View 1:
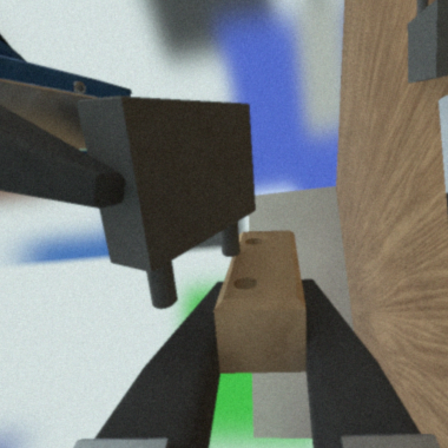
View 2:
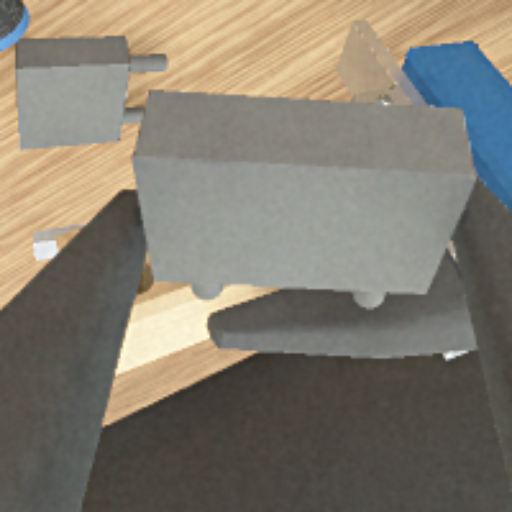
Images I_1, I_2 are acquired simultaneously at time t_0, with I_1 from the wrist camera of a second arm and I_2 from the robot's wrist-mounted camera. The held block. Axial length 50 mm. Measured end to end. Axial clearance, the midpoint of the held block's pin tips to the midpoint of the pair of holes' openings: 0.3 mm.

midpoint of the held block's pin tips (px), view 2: (288, 290)

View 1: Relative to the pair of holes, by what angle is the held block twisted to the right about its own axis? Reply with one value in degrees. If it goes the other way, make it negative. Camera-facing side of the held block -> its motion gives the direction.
-24

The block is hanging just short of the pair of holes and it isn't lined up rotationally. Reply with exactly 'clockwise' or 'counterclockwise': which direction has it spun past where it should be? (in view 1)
clockwise
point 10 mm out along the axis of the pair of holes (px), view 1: (248, 231)

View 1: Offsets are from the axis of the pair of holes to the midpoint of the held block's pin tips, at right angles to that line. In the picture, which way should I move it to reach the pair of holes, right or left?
right

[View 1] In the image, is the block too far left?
Yes
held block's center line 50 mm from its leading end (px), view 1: (182, 102)
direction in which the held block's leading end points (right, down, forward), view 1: [0.04, 0.96, 0.28]
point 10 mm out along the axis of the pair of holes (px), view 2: (212, 225)

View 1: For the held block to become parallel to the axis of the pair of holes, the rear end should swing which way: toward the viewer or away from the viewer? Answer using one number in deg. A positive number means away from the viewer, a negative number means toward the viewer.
0
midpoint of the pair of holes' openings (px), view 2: (214, 251)

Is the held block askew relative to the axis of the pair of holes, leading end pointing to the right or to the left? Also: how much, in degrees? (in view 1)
right, 1°

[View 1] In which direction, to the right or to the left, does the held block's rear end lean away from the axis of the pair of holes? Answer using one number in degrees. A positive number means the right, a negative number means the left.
-1

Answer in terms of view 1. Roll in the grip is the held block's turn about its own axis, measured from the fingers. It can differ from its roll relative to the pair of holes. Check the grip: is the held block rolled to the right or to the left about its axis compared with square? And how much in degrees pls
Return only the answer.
left, 1°
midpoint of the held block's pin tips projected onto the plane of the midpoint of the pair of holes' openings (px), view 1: (203, 275)
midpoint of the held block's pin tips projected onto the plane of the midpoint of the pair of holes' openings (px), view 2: (288, 290)

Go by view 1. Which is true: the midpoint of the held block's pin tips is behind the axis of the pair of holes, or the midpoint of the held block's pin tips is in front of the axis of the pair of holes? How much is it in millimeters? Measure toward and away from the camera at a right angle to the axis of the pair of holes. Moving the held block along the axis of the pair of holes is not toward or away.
in front, 8 mm

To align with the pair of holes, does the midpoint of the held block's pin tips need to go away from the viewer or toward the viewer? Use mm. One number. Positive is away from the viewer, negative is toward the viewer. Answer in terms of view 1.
8
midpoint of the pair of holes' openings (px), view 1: (250, 259)
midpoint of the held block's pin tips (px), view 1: (203, 274)

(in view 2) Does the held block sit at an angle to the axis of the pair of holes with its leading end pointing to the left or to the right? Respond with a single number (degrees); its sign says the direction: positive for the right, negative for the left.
-1
